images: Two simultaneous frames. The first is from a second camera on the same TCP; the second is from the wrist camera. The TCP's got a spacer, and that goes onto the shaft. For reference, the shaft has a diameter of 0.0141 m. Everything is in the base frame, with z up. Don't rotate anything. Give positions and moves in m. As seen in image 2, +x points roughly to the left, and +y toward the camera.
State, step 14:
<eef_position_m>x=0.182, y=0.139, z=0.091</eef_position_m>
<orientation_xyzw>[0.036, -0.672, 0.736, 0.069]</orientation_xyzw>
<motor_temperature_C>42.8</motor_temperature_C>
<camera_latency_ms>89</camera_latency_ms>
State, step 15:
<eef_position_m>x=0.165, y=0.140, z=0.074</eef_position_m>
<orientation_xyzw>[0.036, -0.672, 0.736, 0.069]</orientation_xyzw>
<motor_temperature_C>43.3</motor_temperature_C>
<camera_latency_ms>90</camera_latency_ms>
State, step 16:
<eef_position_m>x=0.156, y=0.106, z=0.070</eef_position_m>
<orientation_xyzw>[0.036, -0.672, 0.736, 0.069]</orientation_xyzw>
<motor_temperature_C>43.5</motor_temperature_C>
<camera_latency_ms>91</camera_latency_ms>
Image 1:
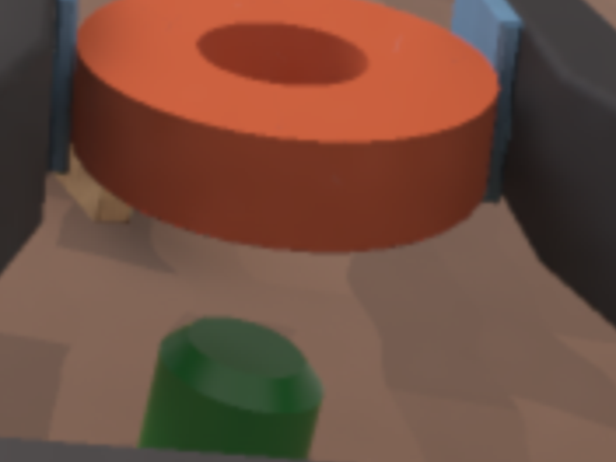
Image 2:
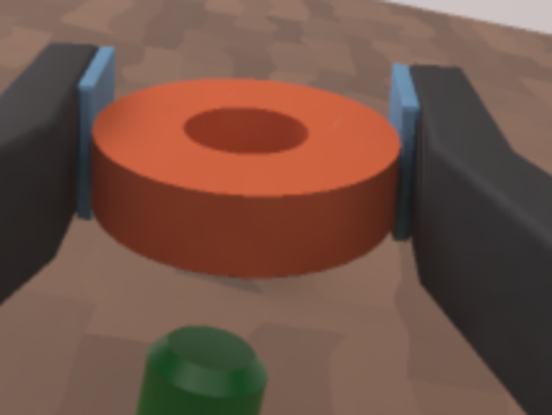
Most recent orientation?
[0.036, -0.672, 0.736, 0.069]

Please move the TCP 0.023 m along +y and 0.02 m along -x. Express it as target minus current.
x=-0.020, y=0.023, z=0.000

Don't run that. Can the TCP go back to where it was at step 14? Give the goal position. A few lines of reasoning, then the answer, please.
Now at x=0.156, y=0.106, z=0.070
Move by x=0.026, y=0.033, z=0.021
x: 0.156 + 0.026 = 0.182
y: 0.106 + 0.033 = 0.139
z: 0.070 + 0.021 = 0.091
=> x=0.182, y=0.139, z=0.091

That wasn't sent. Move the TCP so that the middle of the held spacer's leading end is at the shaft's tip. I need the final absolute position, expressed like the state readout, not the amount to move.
x=0.157, y=0.116, z=0.056
